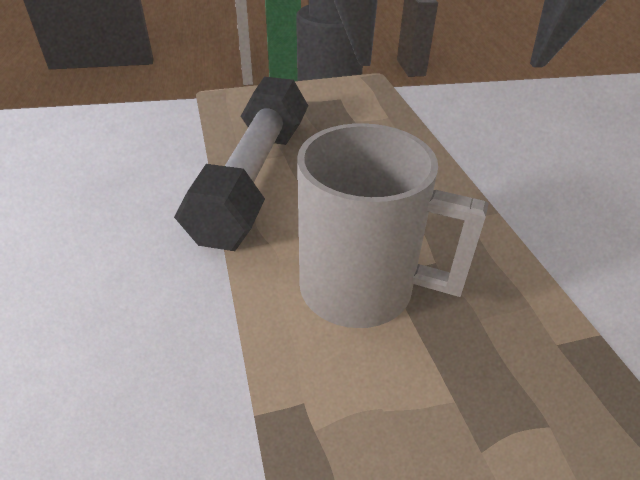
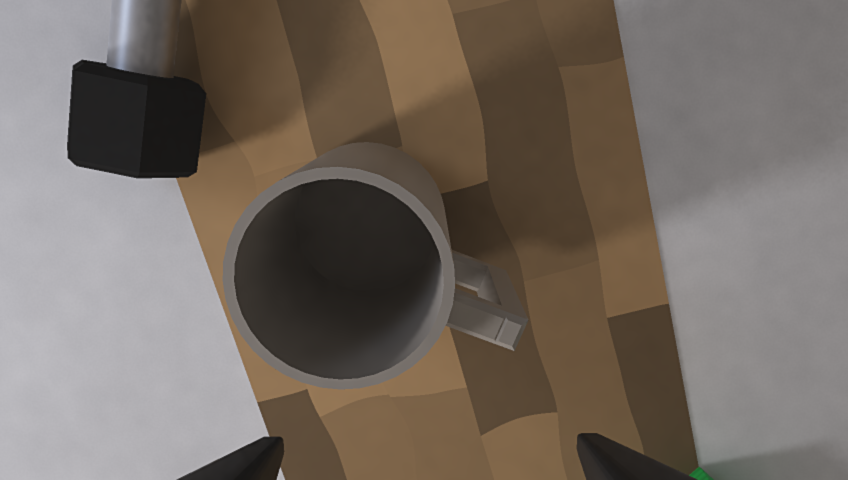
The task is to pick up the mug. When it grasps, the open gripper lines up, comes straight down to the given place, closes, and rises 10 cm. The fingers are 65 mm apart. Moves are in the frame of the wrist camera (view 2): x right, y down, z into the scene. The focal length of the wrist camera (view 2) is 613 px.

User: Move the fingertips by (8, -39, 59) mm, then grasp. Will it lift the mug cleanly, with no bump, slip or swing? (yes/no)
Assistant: yes
